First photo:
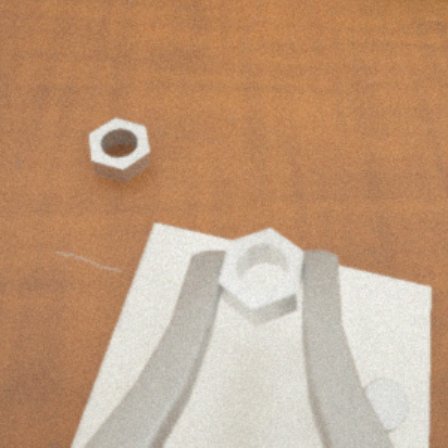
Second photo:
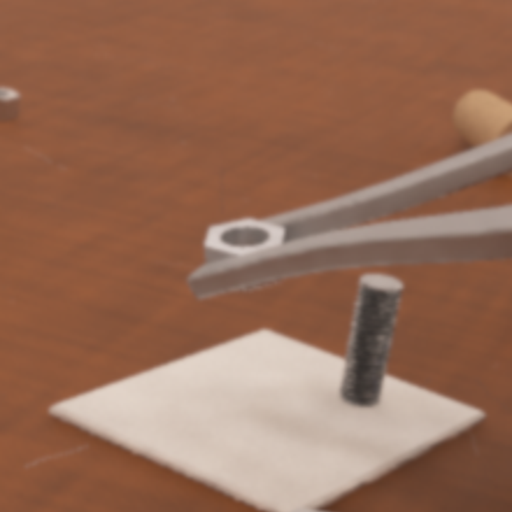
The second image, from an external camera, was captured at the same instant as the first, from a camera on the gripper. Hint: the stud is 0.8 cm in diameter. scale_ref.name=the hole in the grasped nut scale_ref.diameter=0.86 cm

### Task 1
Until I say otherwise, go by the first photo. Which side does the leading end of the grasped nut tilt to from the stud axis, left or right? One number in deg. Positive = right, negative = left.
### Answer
+11

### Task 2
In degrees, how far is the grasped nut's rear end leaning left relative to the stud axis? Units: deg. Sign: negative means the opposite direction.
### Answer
+11
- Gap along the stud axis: 1.6 mm
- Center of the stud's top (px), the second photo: (381, 281)
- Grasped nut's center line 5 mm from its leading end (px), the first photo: (262, 271)
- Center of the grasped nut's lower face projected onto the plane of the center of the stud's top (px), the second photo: (244, 282)
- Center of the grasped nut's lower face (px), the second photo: (246, 273)
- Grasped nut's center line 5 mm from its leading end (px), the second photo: (245, 246)
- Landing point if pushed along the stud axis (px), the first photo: (263, 289)
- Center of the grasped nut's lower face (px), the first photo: (264, 286)
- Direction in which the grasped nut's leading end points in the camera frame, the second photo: [0.05, 0.84, 0.54]

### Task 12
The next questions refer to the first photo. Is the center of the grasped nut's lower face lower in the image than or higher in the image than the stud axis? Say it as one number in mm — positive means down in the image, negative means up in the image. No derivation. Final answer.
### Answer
-17.2

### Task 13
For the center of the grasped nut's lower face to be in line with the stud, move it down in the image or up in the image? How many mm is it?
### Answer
17.2 mm down

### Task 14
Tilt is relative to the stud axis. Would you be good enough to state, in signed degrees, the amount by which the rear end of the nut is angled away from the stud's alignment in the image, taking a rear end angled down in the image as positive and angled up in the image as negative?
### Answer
-6°

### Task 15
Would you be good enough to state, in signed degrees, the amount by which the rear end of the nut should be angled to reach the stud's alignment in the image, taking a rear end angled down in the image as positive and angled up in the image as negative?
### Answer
+6°
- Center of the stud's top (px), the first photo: (385, 403)

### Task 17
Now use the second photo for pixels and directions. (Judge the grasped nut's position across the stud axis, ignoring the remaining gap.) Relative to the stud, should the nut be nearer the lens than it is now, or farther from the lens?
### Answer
Farther

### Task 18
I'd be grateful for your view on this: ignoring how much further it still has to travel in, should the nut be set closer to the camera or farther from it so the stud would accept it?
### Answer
farther
